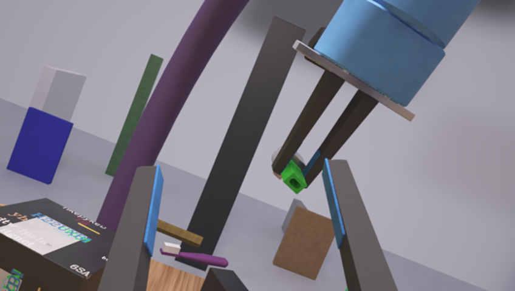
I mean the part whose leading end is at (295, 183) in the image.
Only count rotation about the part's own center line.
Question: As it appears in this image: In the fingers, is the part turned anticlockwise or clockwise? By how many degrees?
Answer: 15° clockwise
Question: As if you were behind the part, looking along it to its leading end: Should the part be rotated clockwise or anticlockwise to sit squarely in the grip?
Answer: clockwise
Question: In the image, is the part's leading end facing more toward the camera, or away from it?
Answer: toward
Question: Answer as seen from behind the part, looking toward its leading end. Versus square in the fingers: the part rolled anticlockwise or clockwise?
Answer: anticlockwise
